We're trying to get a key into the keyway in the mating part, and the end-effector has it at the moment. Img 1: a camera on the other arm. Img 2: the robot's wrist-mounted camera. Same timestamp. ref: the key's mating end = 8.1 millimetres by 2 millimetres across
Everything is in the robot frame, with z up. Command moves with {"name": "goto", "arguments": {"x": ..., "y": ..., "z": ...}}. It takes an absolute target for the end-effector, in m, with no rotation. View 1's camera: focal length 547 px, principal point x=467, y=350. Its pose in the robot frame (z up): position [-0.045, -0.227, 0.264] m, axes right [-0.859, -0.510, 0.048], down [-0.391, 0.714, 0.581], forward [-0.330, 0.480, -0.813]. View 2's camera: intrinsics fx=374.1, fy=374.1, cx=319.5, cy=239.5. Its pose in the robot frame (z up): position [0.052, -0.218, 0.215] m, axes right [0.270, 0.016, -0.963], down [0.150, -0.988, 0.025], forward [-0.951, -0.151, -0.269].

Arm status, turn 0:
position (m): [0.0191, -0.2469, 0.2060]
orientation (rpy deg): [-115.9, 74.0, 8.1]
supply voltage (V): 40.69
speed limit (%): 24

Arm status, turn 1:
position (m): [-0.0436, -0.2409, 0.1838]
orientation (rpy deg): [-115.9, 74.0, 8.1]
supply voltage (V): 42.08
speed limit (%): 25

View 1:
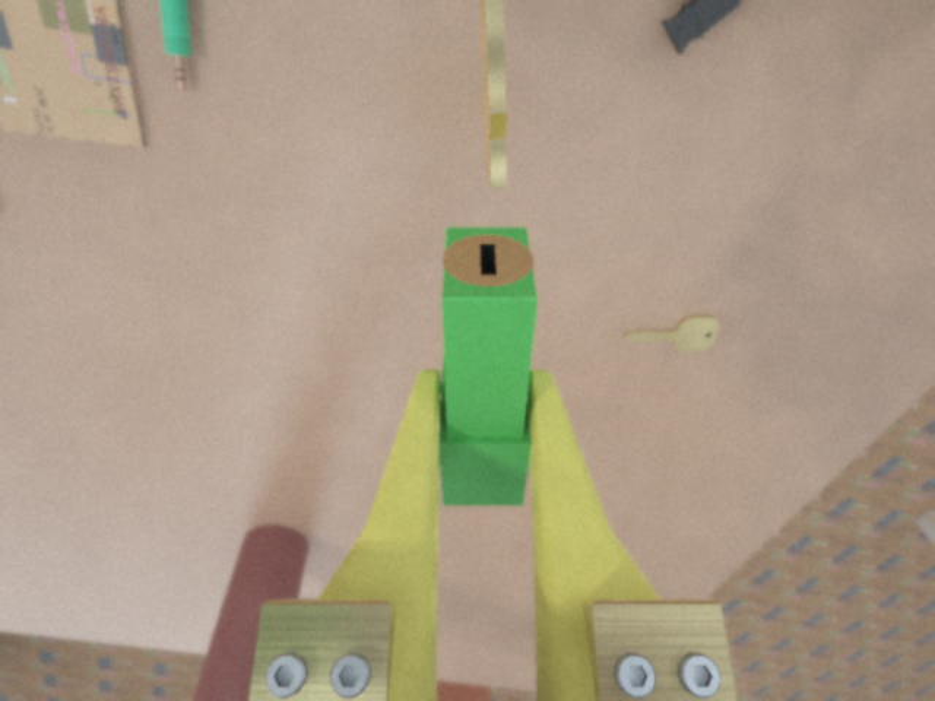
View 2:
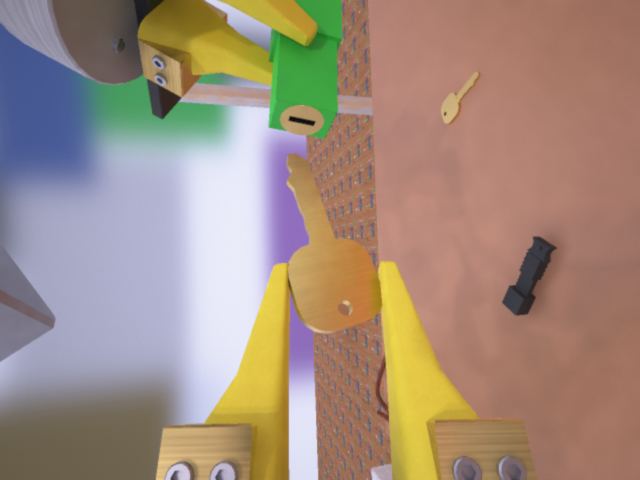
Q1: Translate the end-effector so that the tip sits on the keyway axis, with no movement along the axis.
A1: {"name": "goto", "arguments": {"x": -0.0428, "y": -0.2409, "z": 0.1809}}
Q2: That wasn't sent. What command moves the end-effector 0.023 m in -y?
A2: {"name": "goto", "arguments": {"x": -0.0436, "y": -0.2639, "z": 0.1838}}
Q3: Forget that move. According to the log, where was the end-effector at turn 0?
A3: [0.0191, -0.2469, 0.2060]
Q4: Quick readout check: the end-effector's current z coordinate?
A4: 0.1838 m
